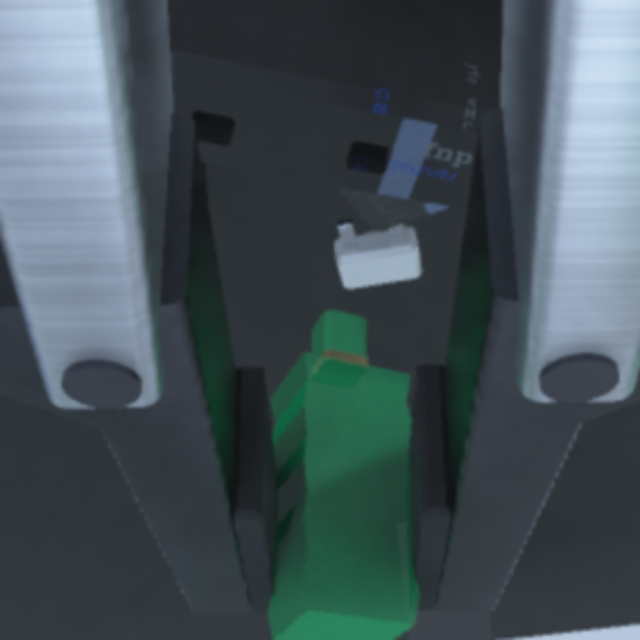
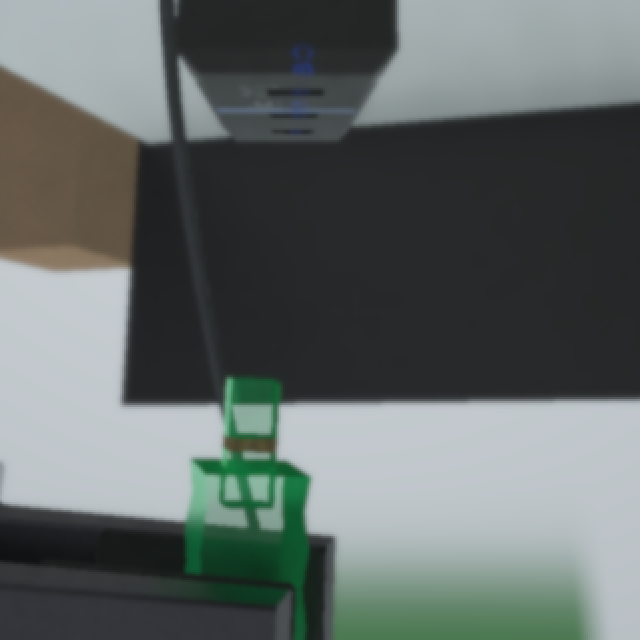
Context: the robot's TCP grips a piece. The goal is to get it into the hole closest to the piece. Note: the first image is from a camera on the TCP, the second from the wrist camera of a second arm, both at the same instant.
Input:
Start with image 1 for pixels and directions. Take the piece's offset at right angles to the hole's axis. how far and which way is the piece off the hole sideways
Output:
1.8 mm left
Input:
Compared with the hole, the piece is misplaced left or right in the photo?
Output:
Left
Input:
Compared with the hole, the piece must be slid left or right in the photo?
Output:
Right
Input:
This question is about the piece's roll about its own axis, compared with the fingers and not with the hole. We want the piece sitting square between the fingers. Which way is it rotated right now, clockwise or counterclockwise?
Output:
Right now it's rotated clockwise, by 23°.
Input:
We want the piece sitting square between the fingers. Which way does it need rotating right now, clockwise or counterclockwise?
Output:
It needs rotating counterclockwise, by 23°.
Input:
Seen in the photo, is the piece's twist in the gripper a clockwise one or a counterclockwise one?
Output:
It's a clockwise twist.
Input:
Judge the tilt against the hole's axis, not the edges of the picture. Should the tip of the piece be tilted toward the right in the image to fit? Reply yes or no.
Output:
yes
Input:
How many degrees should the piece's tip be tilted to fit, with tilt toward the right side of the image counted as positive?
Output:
4°
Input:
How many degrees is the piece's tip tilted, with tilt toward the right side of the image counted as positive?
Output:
-4°
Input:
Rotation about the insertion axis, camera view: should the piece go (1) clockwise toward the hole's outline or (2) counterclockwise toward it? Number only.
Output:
2
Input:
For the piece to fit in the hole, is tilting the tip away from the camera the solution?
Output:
No
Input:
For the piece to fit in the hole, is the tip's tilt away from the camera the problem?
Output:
Yes
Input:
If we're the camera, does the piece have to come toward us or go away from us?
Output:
away from us
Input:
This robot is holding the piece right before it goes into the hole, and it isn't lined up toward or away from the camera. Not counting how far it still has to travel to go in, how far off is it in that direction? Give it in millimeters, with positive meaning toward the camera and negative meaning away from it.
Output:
+3.9 mm
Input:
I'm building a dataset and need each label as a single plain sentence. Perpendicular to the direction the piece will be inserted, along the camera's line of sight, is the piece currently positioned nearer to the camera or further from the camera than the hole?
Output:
It is positioned nearer to the camera.
